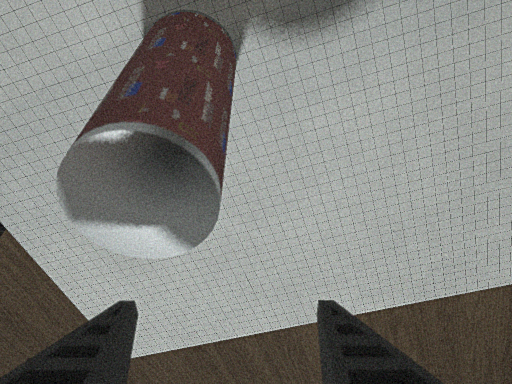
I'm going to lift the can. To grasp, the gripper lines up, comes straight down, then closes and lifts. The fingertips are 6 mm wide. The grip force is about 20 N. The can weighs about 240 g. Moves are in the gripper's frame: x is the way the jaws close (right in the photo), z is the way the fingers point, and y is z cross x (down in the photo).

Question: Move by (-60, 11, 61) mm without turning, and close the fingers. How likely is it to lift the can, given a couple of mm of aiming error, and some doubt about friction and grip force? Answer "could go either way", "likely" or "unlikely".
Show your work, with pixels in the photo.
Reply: Open fingertips: (33, 207) and (158, 207)
Their height above the table: 101 mm
Way in: a finger hits the can at (150, 254).
Answer: unlikely

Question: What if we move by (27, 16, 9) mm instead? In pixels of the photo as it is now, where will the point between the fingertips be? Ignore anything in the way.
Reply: (310, 315)

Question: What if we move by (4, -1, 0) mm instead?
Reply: (240, 304)

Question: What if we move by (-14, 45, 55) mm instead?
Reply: (208, 273)

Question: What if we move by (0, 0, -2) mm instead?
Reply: (226, 311)

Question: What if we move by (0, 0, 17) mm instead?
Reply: (229, 265)

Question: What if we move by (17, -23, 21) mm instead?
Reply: (282, 202)

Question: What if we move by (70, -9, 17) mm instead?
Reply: (449, 246)
